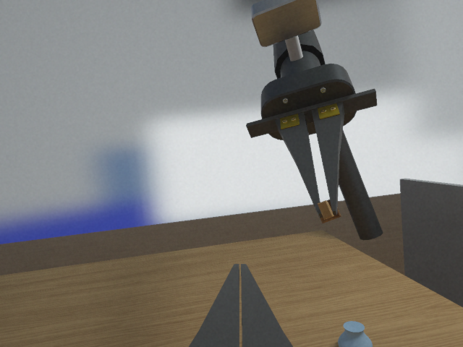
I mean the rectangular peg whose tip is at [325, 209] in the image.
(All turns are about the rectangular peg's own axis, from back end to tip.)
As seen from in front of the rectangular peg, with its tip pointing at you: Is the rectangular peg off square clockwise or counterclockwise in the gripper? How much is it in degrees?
11 degrees counterclockwise

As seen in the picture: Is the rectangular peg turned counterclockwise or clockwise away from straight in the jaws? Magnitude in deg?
11 degrees counterclockwise
